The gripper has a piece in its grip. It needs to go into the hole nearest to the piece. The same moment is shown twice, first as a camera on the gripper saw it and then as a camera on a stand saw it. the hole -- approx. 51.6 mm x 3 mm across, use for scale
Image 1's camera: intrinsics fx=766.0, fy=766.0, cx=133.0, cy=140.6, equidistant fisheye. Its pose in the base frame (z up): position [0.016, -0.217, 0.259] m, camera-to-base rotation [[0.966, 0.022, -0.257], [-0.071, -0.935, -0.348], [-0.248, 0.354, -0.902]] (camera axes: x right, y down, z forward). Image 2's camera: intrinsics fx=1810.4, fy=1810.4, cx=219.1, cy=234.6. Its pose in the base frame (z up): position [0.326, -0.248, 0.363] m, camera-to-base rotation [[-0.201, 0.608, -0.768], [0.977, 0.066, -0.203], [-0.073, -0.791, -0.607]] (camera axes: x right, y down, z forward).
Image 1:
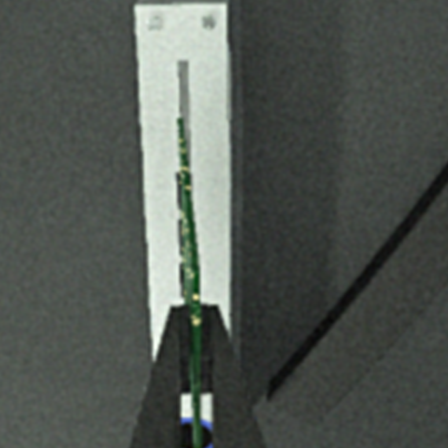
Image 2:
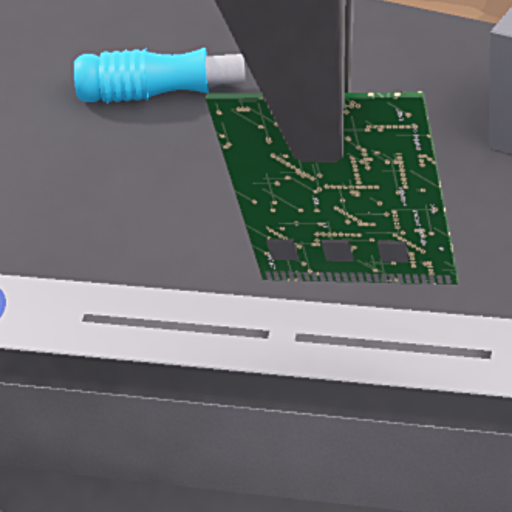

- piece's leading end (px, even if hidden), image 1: (182, 200)
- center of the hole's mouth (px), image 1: (185, 143)
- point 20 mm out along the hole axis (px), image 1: (182, 169)
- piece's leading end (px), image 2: (359, 280)
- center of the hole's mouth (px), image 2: (392, 345)
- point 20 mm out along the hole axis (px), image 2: (389, 294)
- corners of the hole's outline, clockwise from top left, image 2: (296, 332), (492, 350), (490, 359), (294, 341)
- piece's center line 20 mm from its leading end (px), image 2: (346, 230)
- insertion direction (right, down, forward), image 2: [0.10, 0.70, 0.71]
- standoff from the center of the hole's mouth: 24.4 mm
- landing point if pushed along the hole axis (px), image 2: (363, 344)
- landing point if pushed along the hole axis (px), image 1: (187, 166)
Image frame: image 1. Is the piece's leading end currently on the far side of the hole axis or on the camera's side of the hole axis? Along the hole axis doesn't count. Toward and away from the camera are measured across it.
far side
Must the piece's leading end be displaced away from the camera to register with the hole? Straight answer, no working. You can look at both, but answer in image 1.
no
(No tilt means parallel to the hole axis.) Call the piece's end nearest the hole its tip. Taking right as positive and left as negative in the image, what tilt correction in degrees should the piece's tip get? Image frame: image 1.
6°
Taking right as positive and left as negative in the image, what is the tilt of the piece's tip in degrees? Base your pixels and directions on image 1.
-6°
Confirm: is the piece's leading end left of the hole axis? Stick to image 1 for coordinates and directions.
no
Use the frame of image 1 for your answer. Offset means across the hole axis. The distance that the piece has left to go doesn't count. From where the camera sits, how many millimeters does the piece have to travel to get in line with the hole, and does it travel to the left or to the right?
1.4 mm, to the left
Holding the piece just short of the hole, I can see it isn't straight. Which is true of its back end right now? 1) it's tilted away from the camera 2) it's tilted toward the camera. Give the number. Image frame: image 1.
1
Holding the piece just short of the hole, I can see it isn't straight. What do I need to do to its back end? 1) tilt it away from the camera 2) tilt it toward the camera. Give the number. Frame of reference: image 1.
2
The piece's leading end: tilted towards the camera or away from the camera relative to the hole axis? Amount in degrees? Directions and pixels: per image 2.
5 degrees away
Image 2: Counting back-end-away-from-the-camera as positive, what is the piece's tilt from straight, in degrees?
-5 degrees
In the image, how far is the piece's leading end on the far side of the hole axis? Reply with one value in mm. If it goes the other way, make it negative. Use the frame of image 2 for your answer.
1.2
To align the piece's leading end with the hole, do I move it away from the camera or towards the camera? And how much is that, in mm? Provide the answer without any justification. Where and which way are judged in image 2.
1.2 mm towards
